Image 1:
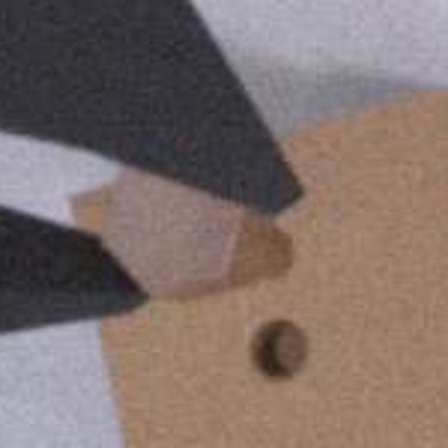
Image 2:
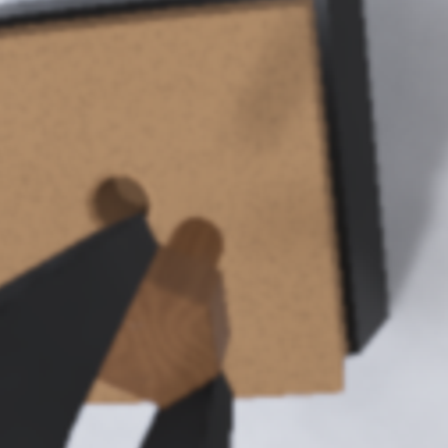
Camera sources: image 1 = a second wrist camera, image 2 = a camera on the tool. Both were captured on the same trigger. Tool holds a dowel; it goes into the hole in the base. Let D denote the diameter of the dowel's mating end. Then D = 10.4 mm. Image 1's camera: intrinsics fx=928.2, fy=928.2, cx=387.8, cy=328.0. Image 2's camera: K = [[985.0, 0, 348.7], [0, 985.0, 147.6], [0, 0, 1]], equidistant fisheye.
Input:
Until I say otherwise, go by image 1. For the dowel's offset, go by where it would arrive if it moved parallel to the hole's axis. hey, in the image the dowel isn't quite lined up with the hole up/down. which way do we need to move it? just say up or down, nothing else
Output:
down
